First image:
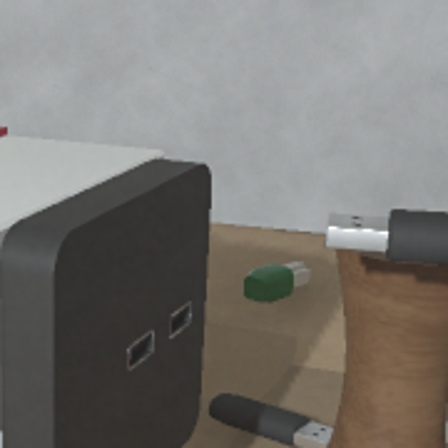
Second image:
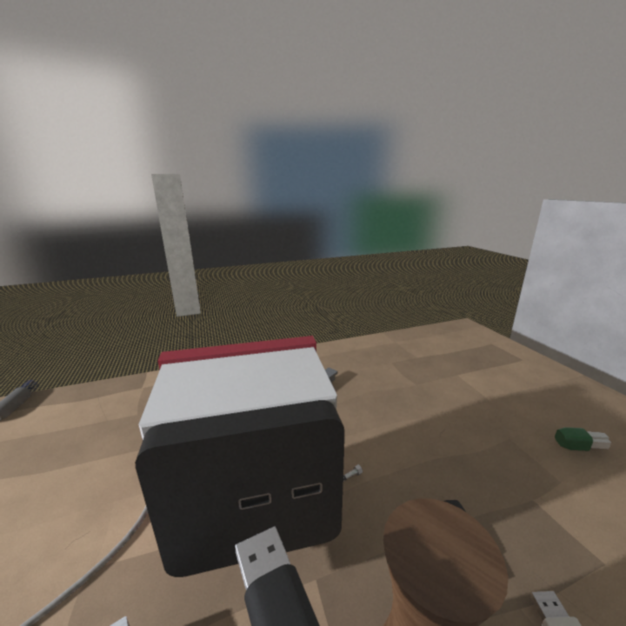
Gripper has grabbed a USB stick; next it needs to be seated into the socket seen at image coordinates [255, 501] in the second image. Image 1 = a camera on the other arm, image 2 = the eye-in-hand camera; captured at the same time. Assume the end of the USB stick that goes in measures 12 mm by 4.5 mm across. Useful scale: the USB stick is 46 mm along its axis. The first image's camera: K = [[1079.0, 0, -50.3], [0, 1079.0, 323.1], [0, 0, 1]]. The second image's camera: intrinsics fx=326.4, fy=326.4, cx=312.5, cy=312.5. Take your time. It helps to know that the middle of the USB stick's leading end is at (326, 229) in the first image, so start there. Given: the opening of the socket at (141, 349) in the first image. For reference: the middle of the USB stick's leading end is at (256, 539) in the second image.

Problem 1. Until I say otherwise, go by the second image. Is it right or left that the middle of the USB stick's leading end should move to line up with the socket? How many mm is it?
0.6 mm right
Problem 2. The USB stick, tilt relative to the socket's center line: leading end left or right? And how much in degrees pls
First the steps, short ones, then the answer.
Leading end at (256, 539)
20 mm back along its center line: (281, 615)
If it were straight, that would be at (261, 624)
The difference has a component of 21.3 px right
At about 4.37 px/mm, that's 21.3 / 4.37 = 4.9 mm
Its back end leans asin(4.9 / 20) = 14° that way, so its leading end points left
Answer: 14° left
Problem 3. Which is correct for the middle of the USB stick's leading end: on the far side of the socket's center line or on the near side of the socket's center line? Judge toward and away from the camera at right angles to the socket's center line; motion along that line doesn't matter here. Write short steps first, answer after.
The second image: leading end at (256, 539), socket at (255, 501)
The first image: leading end at (326, 229), socket at (141, 349)
Let g be the gap along the axis, d the offset away from the second image's camera, and s the offset to the right in the second image
s ≈ -0.6 mm
In the second image it looks 9.7 mm out along the axis: 0.78 g + 0.63 d = 9.7
In the first image it looks -32.4 mm across the axis (down is positive): 0.92 d - 0.38 s = -32.4
Solving: g = 41.1 mm, d = -35.5 mm
Answer: near side
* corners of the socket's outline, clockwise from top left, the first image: (130, 348), (152, 331), (151, 350), (129, 367)
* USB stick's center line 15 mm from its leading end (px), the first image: (404, 235)
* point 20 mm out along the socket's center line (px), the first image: (220, 365)
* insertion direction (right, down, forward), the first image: [-0.82, -0.17, 0.54]
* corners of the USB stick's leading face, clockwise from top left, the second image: (234, 544), (275, 525), (275, 535), (236, 554)
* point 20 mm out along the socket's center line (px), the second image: (258, 546)
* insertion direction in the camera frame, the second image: [-0.22, -0.36, 0.91]
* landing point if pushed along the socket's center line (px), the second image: (249, 439)
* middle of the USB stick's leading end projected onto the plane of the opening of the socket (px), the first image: (146, 207)
